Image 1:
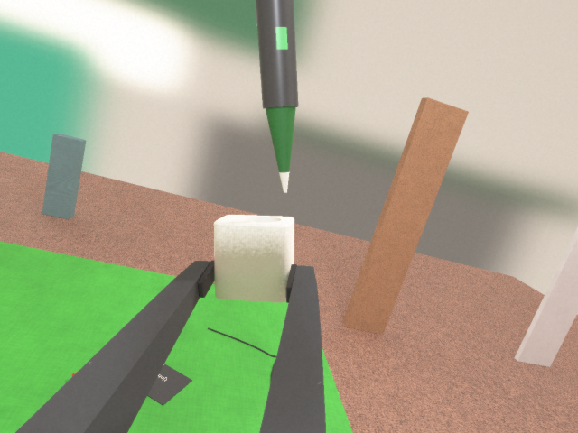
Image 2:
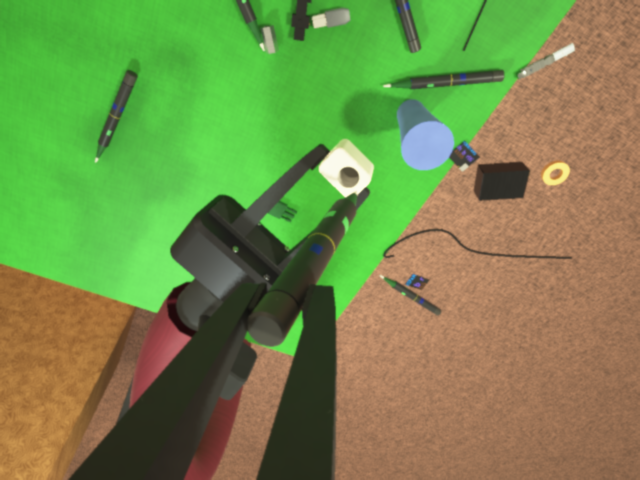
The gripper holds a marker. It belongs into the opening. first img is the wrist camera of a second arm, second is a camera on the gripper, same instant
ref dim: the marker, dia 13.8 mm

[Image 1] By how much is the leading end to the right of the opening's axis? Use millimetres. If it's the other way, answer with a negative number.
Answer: 9
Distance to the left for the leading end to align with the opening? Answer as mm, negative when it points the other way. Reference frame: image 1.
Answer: 9
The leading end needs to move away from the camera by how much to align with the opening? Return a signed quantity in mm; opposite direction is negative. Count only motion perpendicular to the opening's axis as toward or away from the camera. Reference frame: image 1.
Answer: 1
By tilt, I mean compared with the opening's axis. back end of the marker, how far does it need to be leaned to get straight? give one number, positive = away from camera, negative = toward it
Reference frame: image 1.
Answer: +5°
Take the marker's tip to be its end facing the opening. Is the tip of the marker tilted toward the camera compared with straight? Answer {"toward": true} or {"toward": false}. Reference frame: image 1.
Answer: {"toward": false}
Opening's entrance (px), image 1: (263, 219)
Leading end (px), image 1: (285, 192)
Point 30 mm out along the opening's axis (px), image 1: (264, 145)
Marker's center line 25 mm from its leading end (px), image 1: (281, 129)
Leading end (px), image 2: (356, 191)
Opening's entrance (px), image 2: (348, 177)
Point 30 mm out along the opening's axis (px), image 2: (342, 191)
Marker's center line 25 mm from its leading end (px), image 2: (347, 205)
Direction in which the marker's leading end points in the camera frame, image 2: [0.28, -0.41, 0.87]
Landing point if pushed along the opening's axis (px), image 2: (358, 186)
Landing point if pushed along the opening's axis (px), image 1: (284, 220)
